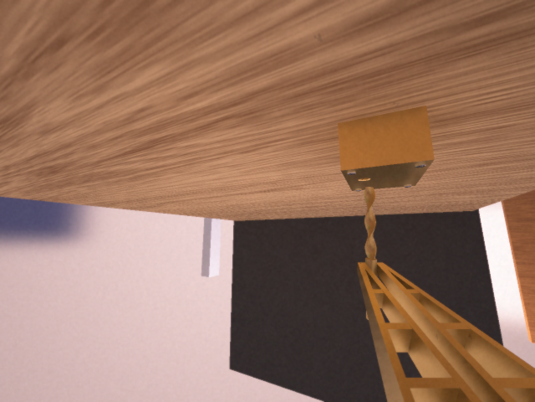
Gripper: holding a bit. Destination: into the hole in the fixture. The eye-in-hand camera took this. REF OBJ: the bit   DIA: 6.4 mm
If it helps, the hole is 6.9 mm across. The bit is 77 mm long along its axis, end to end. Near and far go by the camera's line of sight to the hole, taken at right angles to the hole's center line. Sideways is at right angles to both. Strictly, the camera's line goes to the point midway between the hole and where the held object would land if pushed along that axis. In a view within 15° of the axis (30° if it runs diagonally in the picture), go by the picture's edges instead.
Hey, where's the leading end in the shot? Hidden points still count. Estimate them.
(369, 187)

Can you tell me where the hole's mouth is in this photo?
(364, 179)

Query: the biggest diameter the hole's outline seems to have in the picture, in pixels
11

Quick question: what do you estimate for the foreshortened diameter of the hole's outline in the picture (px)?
2

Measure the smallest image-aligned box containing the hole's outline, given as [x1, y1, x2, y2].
[359, 178, 369, 180]

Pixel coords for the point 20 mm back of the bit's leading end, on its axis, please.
(370, 219)

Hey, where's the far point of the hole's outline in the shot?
(364, 180)

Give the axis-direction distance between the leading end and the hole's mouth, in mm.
9

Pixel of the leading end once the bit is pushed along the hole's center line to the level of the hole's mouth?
(368, 173)

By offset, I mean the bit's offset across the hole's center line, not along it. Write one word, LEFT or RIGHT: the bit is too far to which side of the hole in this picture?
RIGHT

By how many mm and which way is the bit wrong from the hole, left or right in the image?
3 mm right

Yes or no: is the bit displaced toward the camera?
Yes

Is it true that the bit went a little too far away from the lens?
No

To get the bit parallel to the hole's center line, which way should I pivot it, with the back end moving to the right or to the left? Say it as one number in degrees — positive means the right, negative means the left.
+4

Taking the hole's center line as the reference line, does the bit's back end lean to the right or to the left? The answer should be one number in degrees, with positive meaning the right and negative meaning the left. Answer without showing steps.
-4

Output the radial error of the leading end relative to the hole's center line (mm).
16
